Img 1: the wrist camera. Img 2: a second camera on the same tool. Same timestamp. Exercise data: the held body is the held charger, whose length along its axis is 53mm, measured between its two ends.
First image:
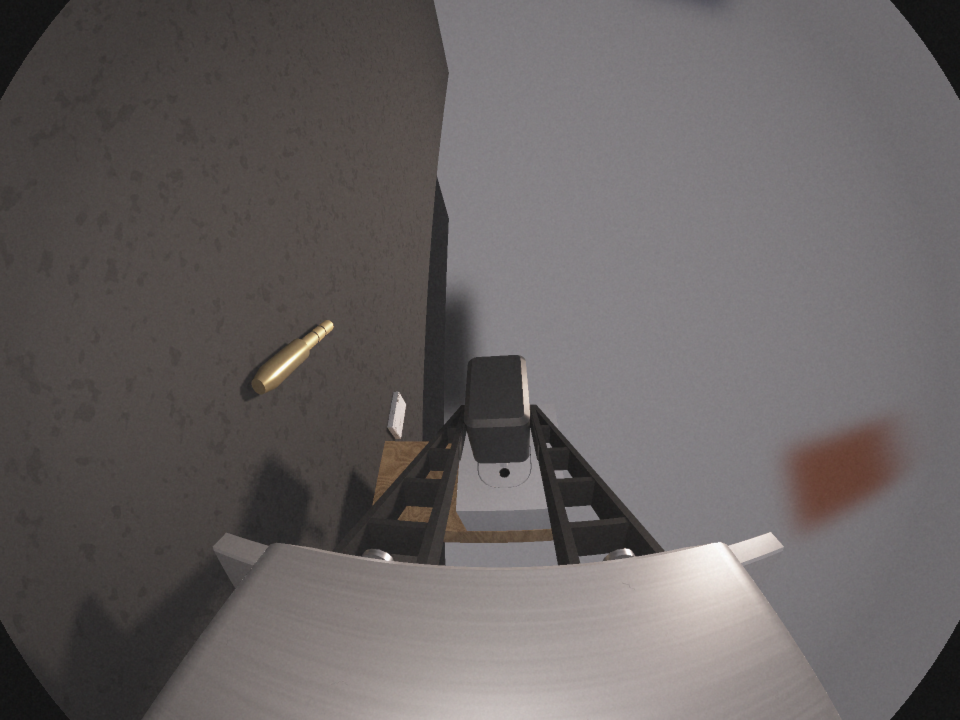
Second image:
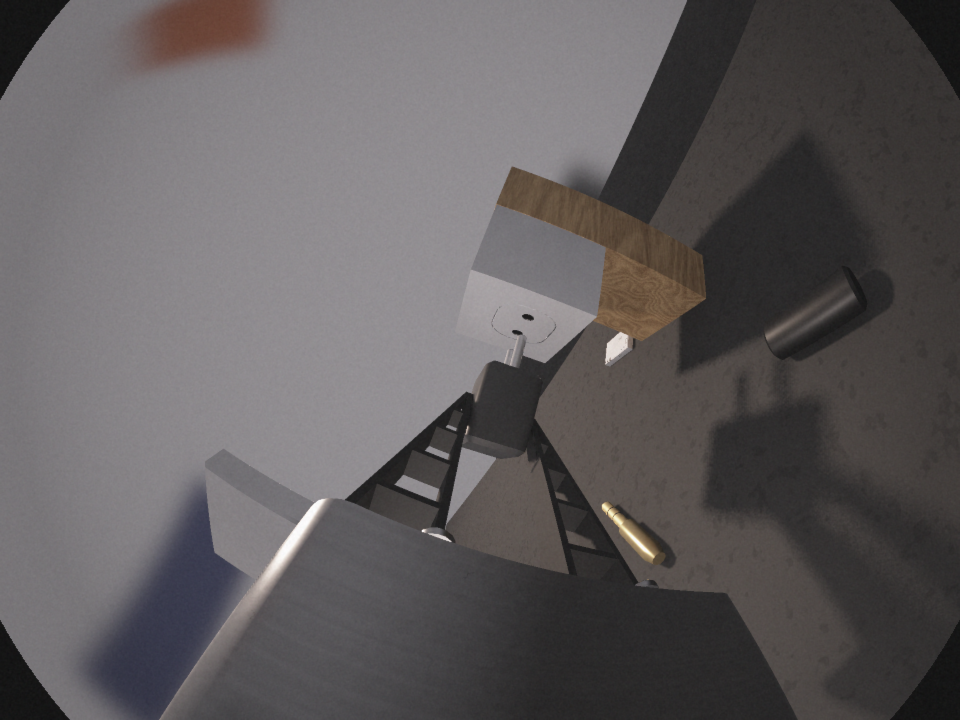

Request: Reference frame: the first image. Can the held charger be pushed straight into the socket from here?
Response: Yes. It's lined up and straight, so push it straight in.
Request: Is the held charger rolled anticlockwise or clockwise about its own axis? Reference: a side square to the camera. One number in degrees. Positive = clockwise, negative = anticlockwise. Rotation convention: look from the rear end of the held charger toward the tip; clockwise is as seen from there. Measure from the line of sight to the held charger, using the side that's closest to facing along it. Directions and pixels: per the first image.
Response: +5
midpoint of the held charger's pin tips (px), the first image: (503, 448)
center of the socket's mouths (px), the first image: (504, 457)
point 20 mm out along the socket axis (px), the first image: (502, 439)
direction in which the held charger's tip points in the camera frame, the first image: [0.11, 0.69, 0.72]
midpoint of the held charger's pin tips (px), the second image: (517, 343)
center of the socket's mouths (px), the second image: (522, 325)
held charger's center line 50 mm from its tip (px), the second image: (488, 445)
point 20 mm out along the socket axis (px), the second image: (512, 362)
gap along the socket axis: 10.4 mm
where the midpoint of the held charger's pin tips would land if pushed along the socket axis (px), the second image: (522, 325)
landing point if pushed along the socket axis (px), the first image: (504, 457)
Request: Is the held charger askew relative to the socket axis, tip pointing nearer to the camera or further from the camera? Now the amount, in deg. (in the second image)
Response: 0°
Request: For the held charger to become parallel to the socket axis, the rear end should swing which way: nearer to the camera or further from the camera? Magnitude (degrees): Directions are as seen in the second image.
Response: 0°
